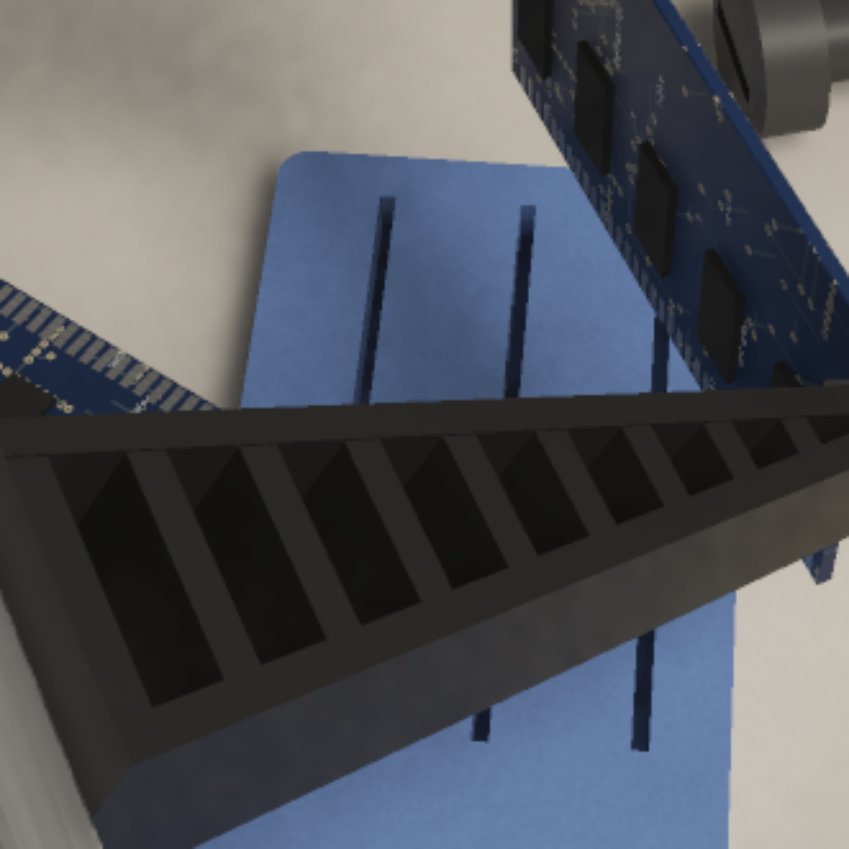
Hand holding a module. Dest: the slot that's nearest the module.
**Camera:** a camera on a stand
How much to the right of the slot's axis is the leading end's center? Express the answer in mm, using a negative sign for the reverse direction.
-0.8
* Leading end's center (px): x=661, y=309
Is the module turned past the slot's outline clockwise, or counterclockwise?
counterclockwise
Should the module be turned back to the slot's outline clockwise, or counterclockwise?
clockwise
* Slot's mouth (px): x=655, y=464
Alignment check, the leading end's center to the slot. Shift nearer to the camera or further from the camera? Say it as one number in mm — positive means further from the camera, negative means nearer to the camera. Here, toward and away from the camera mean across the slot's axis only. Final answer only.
+1.1
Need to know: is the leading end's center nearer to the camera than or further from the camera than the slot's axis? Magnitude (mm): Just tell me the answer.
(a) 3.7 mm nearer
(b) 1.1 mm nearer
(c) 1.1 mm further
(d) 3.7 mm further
b
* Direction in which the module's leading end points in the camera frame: [-0.06, 0.57, 0.82]
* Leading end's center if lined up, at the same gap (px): x=669, y=301
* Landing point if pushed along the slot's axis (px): x=647, y=471
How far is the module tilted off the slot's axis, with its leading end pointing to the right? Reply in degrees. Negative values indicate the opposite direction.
0
